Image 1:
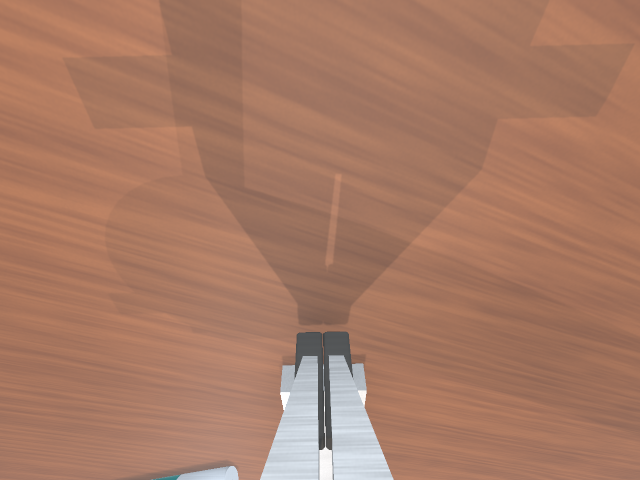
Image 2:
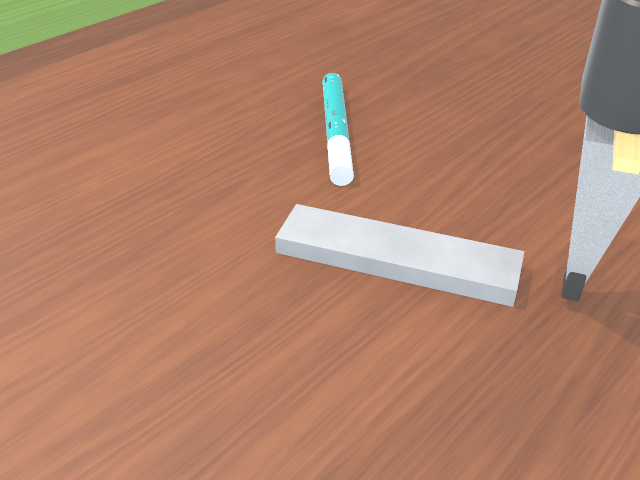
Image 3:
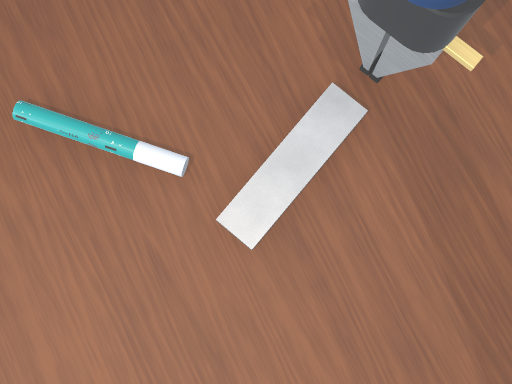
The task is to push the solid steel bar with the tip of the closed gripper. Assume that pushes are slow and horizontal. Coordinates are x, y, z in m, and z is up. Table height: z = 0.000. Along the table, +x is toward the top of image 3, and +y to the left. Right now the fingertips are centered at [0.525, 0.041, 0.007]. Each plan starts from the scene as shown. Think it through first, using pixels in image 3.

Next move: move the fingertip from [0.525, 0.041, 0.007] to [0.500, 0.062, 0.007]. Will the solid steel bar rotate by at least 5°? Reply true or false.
Center of mass: [292, 165]
Path: [371, 72] to [346, 102]
The line of the push goes through the center of mass.
That leaves almost no lever to turn it.
Answer: false

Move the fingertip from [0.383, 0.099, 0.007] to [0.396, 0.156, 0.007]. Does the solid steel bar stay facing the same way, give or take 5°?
Center of mass: [292, 165]
Path: [301, 251] to [226, 233]
Looking along the push, its line passes 0.063 m left of the center of mass.
Pushing on the left turns it clockwise.
Answer: No.

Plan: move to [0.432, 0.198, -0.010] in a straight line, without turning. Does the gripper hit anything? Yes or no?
Path of the gripper's tip: [371, 72] to [175, 190]
Height above the table: 0.007 m to -0.010 m
After 0.025 m, a finger hits the solid steel bar at [332, 83].
Answer: Yes

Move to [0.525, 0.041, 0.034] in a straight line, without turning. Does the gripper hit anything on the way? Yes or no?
Path of the gripper's tip: [371, 72] to [378, 60]
Height above the table: 0.007 m to 0.034 m
Nothing is in the way.
Answer: No

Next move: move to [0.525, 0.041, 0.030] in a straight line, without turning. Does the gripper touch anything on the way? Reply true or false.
Path of the gripper's tip: [371, 72] to [377, 61]
Height above the table: 0.007 m to 0.030 m
Nothing is in the way.
Answer: false

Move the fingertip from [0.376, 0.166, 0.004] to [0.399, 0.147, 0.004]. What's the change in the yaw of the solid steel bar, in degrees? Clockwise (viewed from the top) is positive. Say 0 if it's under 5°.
Center of mass: [292, 165]
Path: [213, 259] to [237, 230]
The line of the push goes through the center of mass.
That leaves almost no lever to turn it.
Answer: 0
